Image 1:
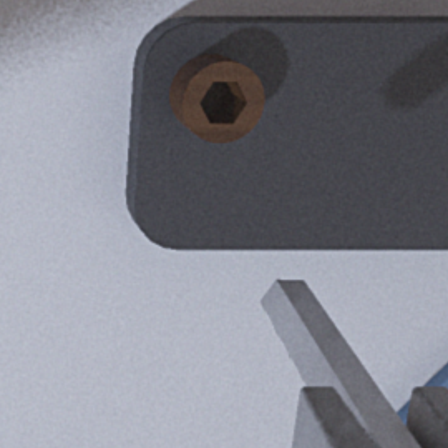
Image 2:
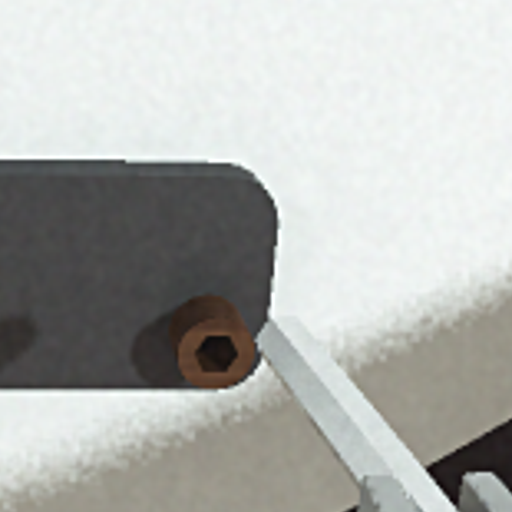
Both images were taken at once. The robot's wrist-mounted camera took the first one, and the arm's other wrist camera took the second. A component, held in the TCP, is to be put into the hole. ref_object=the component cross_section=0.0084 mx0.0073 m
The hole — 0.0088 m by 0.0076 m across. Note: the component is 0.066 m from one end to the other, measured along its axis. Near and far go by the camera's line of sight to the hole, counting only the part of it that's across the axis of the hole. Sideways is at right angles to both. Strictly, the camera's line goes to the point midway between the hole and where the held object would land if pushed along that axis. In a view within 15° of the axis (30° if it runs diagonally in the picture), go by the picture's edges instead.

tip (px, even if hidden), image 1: x=286, y=301
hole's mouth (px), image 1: x=223, y=103
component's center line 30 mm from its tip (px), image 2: x=354, y=433

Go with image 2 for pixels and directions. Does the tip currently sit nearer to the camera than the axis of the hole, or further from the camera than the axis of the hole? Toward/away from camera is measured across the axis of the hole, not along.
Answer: nearer

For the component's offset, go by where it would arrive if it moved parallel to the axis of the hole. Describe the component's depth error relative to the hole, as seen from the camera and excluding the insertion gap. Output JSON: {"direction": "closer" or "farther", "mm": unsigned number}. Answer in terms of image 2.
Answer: {"direction": "closer", "mm": 20.8}
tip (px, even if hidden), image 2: x=279, y=337

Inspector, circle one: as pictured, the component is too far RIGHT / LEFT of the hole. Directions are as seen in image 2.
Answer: Right
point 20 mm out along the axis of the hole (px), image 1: x=254, y=122
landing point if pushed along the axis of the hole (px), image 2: x=224, y=237

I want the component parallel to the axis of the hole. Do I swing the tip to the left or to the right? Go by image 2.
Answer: right

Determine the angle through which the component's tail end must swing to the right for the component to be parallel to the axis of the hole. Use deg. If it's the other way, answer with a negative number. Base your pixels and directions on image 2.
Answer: -6
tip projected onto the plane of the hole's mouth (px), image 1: x=215, y=227
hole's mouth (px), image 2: x=216, y=354
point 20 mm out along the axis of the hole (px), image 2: x=237, y=403
